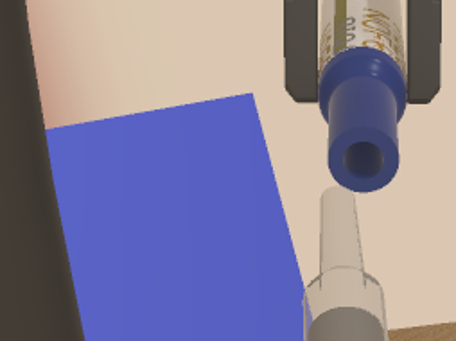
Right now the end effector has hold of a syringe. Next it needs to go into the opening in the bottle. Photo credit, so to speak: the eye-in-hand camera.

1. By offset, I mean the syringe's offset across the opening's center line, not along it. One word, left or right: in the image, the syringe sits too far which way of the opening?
left
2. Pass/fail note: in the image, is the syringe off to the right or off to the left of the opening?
Off to the left
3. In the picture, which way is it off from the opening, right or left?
left
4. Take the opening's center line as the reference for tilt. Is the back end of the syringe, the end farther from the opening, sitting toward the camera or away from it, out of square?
Away from it
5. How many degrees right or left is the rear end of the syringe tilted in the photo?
3° right.
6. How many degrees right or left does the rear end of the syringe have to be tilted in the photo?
3° left.
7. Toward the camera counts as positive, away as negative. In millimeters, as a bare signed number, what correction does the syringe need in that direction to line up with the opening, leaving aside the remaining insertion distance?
-9
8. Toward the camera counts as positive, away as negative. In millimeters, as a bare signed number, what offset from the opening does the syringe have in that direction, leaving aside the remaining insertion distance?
9
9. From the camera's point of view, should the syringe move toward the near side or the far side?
Toward the far side.
